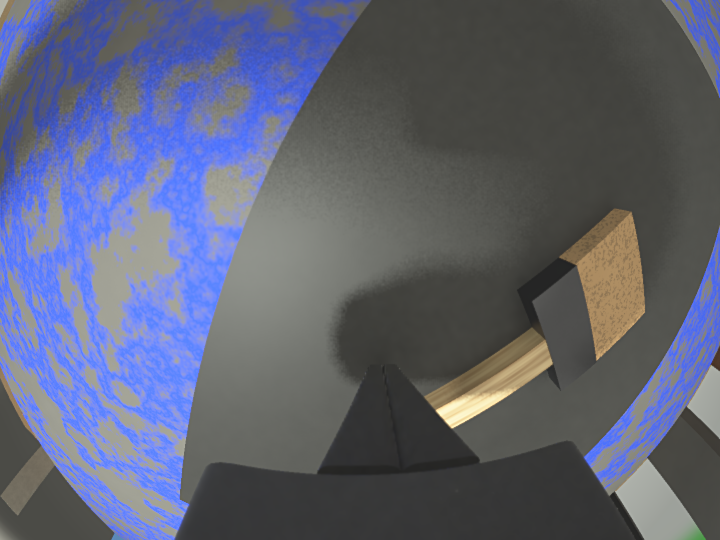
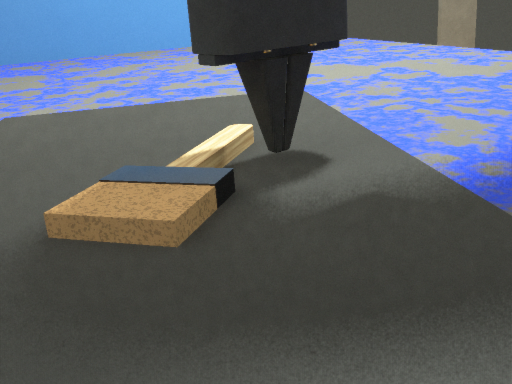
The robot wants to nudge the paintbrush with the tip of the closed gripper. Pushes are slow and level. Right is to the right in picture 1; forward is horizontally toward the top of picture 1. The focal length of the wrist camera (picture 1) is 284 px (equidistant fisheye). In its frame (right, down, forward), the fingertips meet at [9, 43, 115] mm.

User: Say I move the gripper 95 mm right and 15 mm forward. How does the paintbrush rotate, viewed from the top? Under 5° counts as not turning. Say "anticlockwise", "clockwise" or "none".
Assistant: none
